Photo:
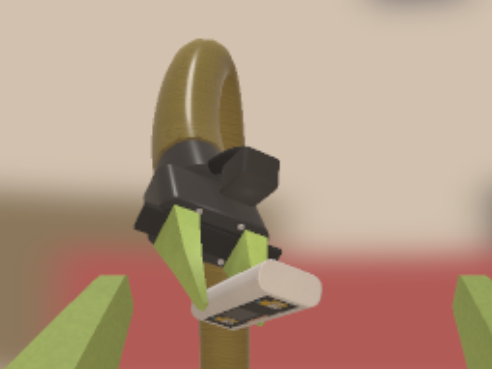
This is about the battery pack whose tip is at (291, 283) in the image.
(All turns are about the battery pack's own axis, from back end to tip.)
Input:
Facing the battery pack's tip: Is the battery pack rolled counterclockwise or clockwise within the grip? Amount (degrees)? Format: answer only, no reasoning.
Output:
Clockwise, 4°

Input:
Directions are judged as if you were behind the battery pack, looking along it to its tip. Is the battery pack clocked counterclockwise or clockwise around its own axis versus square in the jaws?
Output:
Counterclockwise

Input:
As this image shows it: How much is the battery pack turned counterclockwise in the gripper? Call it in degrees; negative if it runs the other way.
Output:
-4
